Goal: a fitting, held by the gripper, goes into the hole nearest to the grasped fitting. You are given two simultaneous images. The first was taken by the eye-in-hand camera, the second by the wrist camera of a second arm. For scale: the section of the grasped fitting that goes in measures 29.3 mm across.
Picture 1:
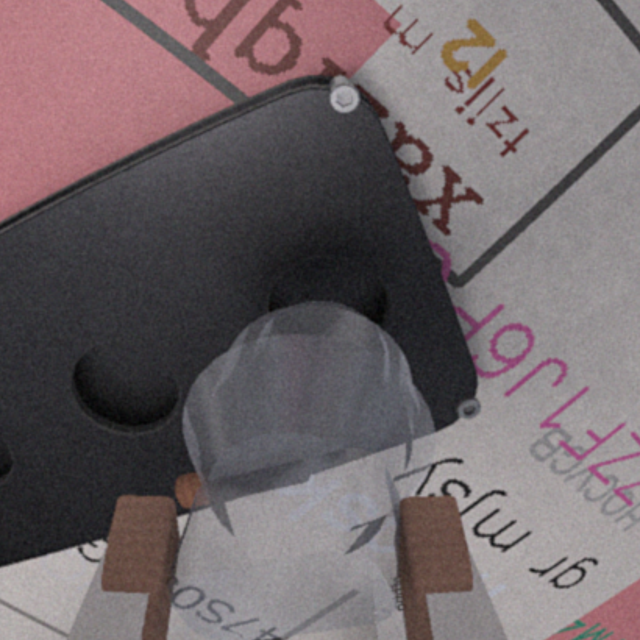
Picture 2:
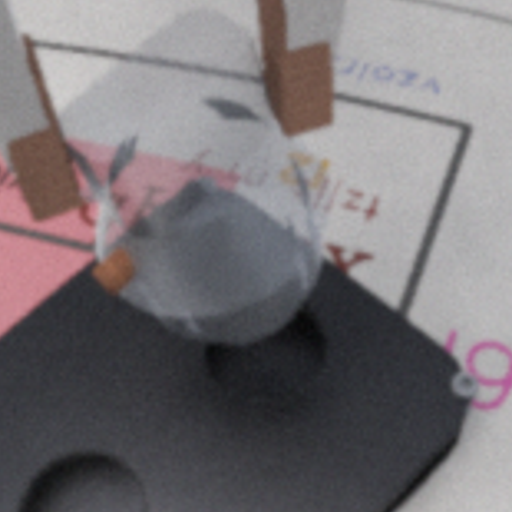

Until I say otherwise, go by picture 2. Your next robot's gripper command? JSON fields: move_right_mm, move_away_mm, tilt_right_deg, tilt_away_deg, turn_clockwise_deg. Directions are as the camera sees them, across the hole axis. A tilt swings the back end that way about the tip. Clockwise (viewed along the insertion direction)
{"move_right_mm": 2.7, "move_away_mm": -1.3, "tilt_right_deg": 8, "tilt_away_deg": 2, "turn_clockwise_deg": 0}
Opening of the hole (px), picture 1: x=328, y=312
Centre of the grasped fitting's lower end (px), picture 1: x=322, y=356
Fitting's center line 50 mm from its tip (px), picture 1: x=291, y=525
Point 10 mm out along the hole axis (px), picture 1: x=330, y=333
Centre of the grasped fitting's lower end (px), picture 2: x=243, y=288
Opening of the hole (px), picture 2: x=264, y=344
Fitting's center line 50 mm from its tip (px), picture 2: x=179, y=141
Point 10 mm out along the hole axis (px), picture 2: x=260, y=322
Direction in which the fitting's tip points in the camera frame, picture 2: [0.11, 0.38, 0.92]
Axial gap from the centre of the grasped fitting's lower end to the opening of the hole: 23 mm
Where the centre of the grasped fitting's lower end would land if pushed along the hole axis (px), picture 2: x=252, y=342
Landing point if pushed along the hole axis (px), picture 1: x=318, y=305

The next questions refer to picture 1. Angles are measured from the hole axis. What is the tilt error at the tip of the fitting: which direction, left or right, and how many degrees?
Right, 8.0°

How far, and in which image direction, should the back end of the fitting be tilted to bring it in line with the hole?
8.0° to the right
